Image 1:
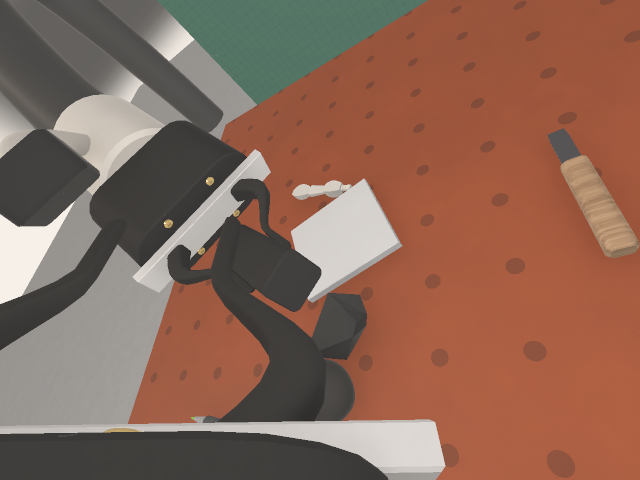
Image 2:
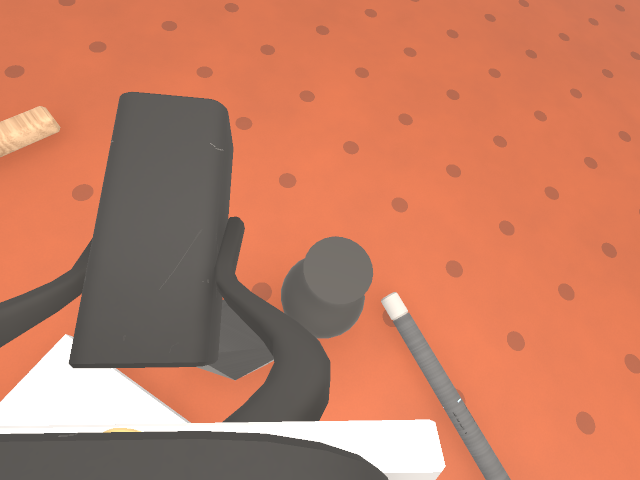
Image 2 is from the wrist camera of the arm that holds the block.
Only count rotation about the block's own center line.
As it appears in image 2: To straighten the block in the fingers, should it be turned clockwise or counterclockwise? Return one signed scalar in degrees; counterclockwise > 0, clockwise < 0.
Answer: 9
